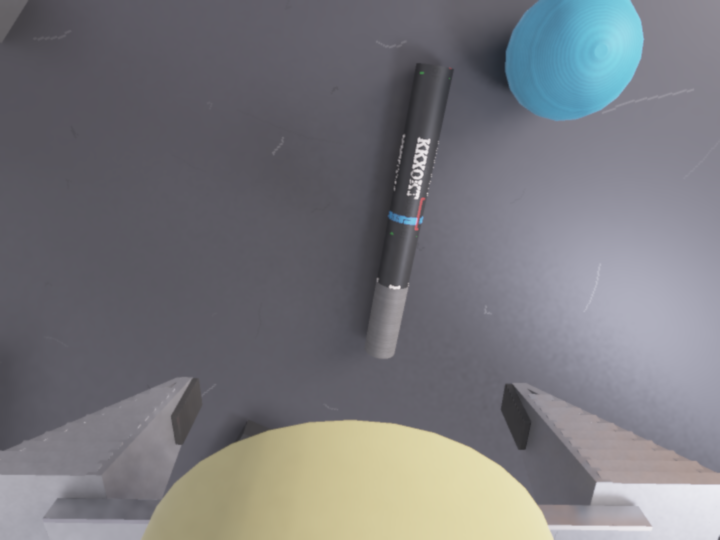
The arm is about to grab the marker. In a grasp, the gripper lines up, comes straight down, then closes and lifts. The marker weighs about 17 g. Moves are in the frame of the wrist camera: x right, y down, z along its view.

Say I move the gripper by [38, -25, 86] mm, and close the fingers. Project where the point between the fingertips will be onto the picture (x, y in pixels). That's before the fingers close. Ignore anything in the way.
[427, 301]

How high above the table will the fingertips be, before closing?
2 mm

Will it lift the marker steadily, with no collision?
Yes

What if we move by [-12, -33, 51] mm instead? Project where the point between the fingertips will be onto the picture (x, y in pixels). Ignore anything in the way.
[327, 290]

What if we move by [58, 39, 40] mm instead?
[491, 459]
